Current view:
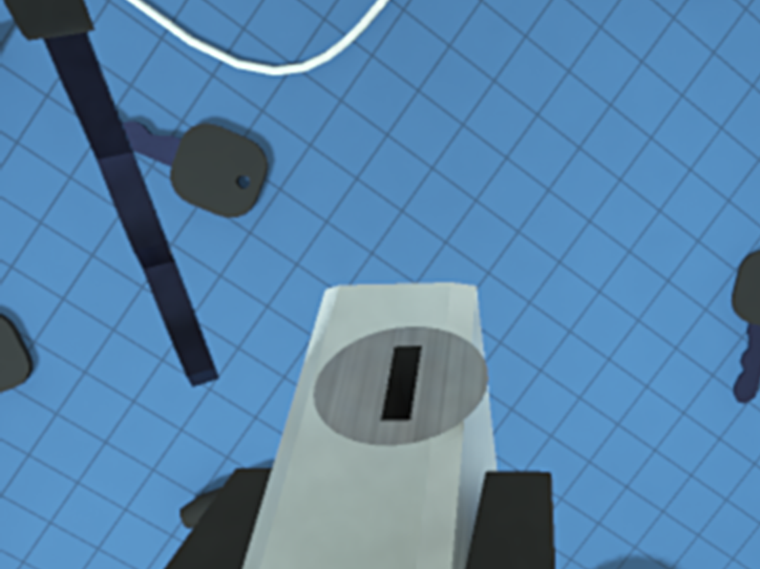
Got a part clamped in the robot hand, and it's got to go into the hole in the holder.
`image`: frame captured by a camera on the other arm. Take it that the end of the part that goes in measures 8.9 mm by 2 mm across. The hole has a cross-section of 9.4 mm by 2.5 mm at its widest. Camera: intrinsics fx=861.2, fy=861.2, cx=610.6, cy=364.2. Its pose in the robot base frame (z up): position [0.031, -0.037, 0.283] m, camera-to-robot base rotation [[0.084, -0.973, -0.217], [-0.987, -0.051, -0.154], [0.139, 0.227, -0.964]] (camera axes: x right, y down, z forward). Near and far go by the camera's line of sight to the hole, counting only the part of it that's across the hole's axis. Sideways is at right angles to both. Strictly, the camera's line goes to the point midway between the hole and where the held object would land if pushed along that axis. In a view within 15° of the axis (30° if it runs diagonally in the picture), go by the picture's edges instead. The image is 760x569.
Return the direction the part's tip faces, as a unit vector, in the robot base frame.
[-0.87, -0.12, -0.49]
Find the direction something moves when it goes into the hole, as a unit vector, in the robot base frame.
[-0.86, -0.13, -0.49]
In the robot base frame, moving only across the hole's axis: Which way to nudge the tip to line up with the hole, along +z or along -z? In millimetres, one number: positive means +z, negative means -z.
-3.3
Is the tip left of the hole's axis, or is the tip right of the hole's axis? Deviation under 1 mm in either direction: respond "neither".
Left
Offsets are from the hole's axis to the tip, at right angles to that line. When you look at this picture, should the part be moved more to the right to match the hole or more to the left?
right
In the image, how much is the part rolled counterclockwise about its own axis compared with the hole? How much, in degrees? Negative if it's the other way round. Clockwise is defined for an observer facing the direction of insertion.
26.7
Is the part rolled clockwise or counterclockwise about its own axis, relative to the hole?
Counterclockwise
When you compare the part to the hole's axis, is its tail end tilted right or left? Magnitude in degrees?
Right, 0.6°
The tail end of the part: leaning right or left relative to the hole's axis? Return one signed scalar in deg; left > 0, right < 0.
-0.6
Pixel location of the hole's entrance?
(402, 382)
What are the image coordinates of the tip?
(202, 372)
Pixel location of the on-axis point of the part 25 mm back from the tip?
(74, 53)
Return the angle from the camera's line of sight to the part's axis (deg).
51.1°
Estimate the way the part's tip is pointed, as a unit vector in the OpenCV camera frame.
[-0.03, 0.74, 0.68]
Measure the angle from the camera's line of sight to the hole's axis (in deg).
47.5°
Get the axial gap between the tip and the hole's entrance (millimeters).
6.3 mm
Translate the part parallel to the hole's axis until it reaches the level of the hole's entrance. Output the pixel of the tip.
(226, 429)
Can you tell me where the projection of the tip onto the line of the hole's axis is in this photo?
(390, 326)
